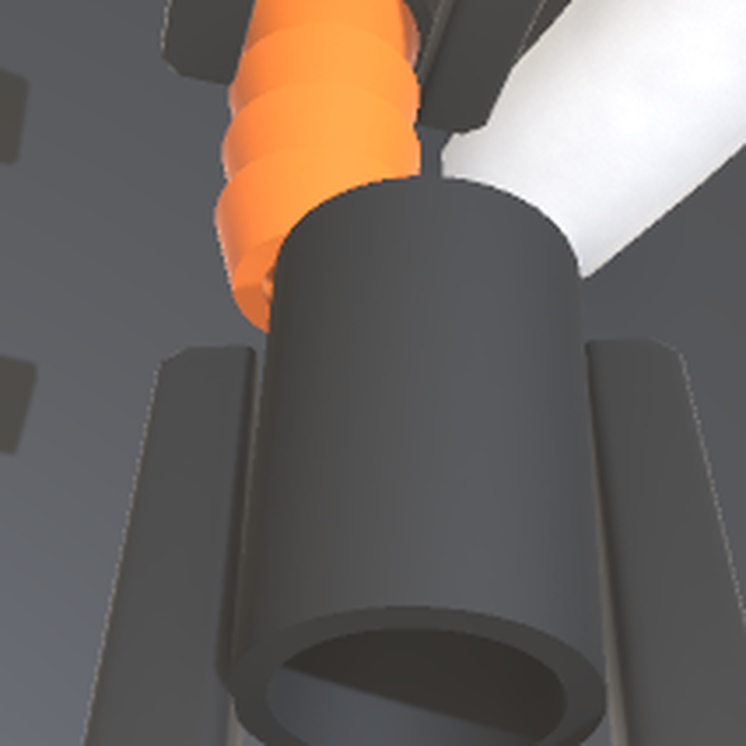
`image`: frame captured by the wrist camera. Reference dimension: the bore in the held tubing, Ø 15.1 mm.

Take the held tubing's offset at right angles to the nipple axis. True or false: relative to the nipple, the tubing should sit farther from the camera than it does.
True

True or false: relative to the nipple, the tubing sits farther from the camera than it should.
False

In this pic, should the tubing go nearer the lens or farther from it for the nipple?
Farther

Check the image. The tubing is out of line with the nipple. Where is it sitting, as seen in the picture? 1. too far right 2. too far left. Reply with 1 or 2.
1

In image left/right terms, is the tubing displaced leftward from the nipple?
No

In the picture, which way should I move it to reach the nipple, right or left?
left

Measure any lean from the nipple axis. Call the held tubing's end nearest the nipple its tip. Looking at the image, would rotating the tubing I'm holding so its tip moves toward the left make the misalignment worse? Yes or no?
No
